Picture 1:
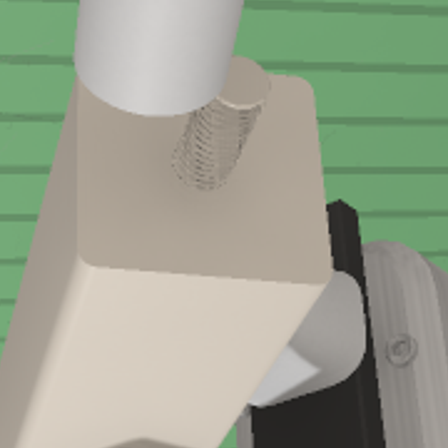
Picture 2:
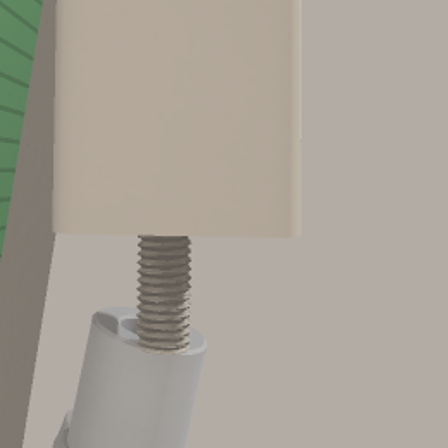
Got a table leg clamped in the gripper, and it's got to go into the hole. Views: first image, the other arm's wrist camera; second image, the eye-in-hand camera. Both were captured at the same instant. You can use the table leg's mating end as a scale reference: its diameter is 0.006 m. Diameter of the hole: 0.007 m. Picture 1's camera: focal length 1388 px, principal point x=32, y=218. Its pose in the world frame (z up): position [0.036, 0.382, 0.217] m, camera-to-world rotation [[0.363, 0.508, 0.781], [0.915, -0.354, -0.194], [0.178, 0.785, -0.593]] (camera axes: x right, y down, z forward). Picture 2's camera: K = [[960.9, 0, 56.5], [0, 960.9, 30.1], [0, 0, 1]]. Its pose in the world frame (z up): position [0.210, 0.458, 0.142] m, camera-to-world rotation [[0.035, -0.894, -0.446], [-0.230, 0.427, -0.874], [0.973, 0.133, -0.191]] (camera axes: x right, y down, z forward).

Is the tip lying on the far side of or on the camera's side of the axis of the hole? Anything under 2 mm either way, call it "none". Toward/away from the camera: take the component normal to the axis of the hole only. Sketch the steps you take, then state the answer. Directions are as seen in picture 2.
Picture 2: tip at x=163, y=347, hole at x=149, y=327
Picture 1: tip at x=239, y=79, hole at x=150, y=65
Let g be the gap along the axis, d the offset away from picture 2's camera, and s the offset to the right in picture 2
s ≈ 1.9 mm
In picture 2 it looks -1.7 mm out along the axis: 0.95 g + 0.3 d = -1.7
In picture 1 it looks 8.0 mm across the axis (right is positive): -0.95 d + 0.32 s = 8.0
Solving: g = 0.7 mm, d = -7.8 mm
Answer: Camera's side
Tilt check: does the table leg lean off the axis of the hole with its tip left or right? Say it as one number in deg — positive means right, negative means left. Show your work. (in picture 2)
Tip at x=163, y=347
30 mm back along its center line: x=166, y=72
If it were straight, that would be at x=219, y=78
The difference has a component of 53.3 px left
At about 9.26 px/mm, that's 53.3 / 9.26 = 5.8 mm
Its back end leans asin(5.8 / 30) = 11° that way, so its tip points right
Answer: 11
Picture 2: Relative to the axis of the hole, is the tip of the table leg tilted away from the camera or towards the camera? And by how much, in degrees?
3 deg towards
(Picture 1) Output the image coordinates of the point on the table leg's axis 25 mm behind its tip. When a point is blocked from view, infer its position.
x=176, y=223
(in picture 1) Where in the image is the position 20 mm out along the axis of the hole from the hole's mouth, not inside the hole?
x=125, y=215
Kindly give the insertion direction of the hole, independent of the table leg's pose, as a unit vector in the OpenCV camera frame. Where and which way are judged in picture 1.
[0.06, -0.66, -0.74]
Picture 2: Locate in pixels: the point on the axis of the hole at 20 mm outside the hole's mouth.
x=184, y=161
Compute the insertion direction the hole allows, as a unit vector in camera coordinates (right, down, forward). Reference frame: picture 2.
[-0.20, 0.98, 0.04]
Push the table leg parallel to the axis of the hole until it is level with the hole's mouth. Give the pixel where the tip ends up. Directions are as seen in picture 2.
x=161, y=353
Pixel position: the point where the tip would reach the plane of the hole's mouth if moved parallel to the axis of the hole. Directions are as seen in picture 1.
x=240, y=74
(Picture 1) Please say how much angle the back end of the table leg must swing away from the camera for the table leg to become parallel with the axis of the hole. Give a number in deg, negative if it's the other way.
-9
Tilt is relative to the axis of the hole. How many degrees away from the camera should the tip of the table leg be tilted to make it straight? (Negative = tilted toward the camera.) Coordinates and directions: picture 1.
9°
